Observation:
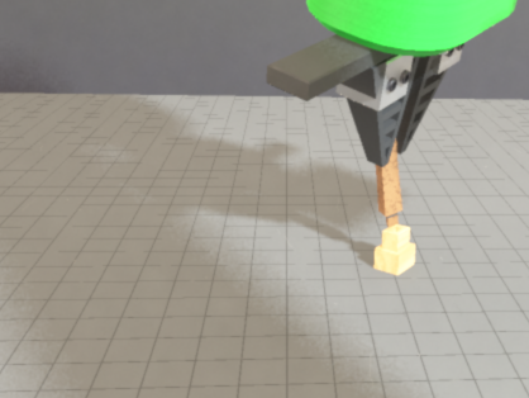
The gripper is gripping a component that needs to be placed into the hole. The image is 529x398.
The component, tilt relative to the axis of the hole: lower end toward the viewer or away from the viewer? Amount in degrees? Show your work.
Lower end at [391, 224]
20 mm back along its center line: [388, 181]
If it were straight, that would be at [394, 177]
The difference has a component of 3.4 px toward the viewer
At about 0.78 px/mm, that's 3.4 / 0.78 = 4.4 mm
Its tail end leans asin(4.4 / 20) = 13° that way, so its lower end points away from the viewer
Answer: 13 degrees away

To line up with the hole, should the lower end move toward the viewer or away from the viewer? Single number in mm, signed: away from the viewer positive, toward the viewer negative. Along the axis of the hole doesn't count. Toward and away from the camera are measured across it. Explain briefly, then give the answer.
Lower end at [391, 224], hole at [396, 228]
Gap along the axis ≈ 1.3 mm
Pushed straight in, it lands at [391, 227]
Its miss has a component of 1.1 px away from the viewer
Scale that way ≈ 0.91 px/mm
Offset = 1.1 / 0.91 = 1.2 mm
Answer: -1.2

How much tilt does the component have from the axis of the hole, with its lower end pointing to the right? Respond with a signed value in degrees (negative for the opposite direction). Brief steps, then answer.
Lower end at [391, 224]
20 mm back along its center line: [388, 181]
If it were straight, that would be at [394, 177]
The difference has a component of 5.9 px to the left
At about 2.56 px/mm, that's 5.9 / 2.56 = 2.3 mm
Its tail end leans asin(2.3 / 20) = 7° that way, so its lower end points to the right
Answer: 7

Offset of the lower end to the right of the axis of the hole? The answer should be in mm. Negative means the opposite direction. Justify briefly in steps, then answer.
Lower end at [391, 224], hole at [396, 228]
Gap along the axis ≈ 1.3 mm
Pushed straight in, it lands at [391, 227]
Its miss has a component of 4.8 px to the left
Scale that way ≈ 2.48 px/mm
Offset = 4.8 / 2.48 = 1.9 mm
Answer: -1.9
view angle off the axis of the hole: 68 degrees
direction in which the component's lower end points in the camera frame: [0.10, 0.83, 0.55]
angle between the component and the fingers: 14 degrees
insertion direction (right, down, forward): [-0.03, 0.93, 0.37]
